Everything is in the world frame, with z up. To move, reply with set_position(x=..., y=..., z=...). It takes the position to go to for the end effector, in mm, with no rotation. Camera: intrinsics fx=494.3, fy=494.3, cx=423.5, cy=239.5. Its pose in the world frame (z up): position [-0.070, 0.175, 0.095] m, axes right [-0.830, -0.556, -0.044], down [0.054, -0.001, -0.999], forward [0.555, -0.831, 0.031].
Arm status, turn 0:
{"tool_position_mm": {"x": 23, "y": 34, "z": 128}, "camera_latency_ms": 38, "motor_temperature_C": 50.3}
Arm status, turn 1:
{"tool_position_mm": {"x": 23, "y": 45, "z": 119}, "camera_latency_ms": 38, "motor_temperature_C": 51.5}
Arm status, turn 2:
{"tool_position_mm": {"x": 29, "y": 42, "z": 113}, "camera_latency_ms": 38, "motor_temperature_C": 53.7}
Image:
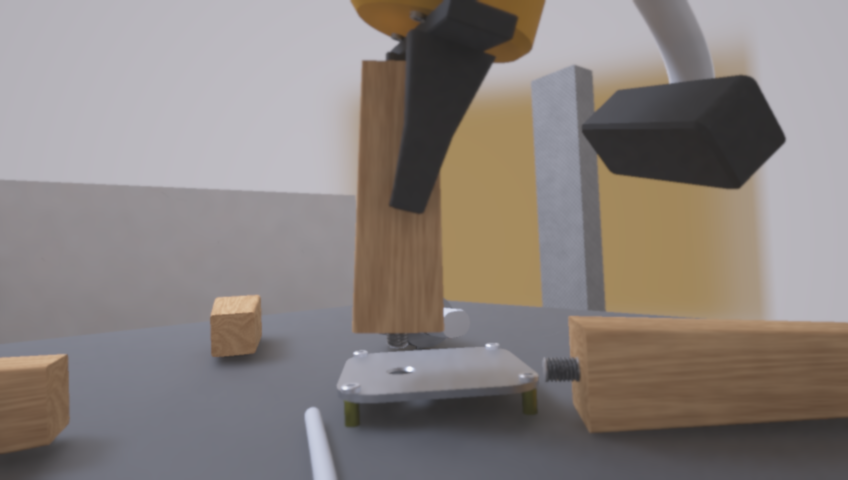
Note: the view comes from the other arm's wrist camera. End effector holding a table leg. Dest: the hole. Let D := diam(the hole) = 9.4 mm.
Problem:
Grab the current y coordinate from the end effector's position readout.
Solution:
42 mm
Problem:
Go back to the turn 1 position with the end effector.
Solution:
set_position(x=23, y=45, z=119)
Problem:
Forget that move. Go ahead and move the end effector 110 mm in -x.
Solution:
set_position(x=-81, y=42, z=113)
